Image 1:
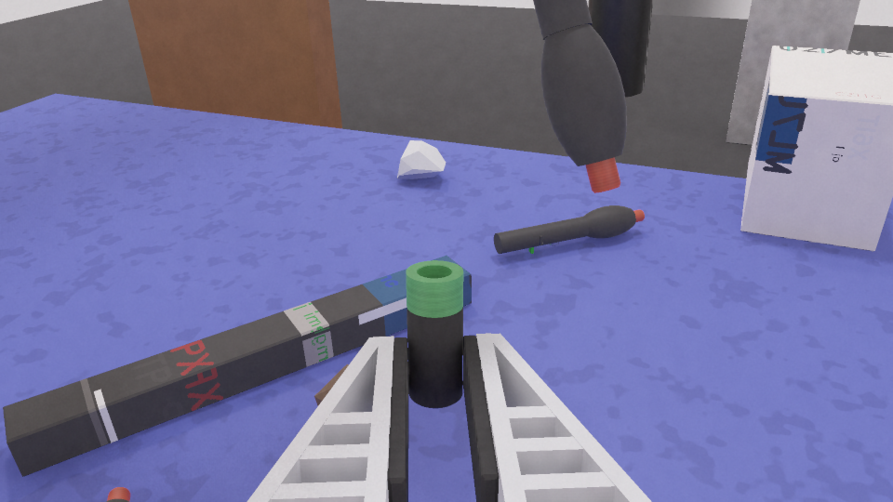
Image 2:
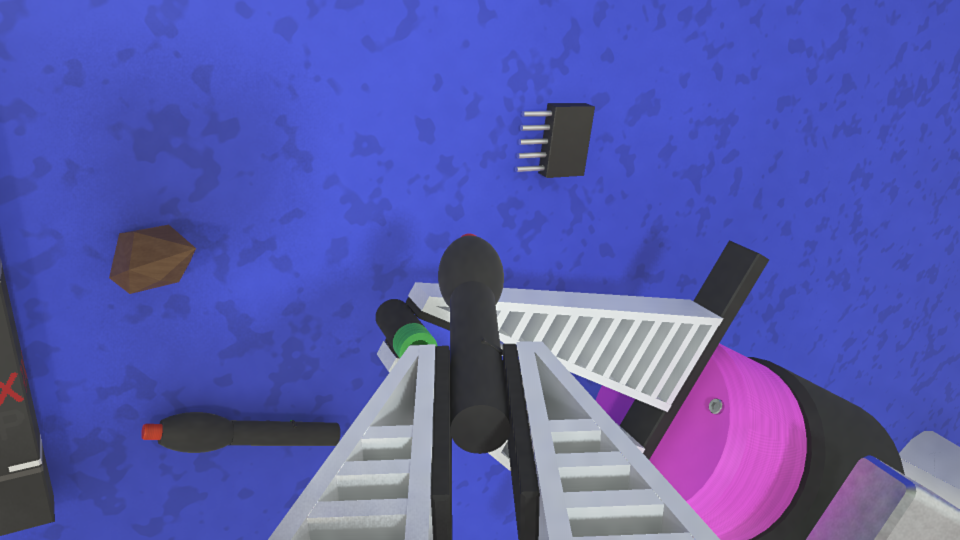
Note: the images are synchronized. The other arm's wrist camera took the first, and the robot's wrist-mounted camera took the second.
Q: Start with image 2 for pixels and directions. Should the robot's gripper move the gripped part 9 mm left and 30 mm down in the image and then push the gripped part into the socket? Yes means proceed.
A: No. Swing the gripped part's back end 19.7° right and 5.7° up in the image, pivoting on its tip. Then make that move, and slide it straight in.
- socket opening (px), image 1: [434, 271]
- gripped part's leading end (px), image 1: [606, 189]
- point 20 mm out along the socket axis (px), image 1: [433, 153]
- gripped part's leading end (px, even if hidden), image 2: [468, 243]
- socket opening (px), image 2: [418, 351]
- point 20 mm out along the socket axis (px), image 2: [446, 388]
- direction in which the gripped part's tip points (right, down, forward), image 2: [-0.04, -0.43, 0.90]
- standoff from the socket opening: 11 mm
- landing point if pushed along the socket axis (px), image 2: [451, 229]
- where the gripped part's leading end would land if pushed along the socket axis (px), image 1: [601, 250]
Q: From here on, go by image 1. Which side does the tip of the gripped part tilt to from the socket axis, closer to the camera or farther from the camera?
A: closer
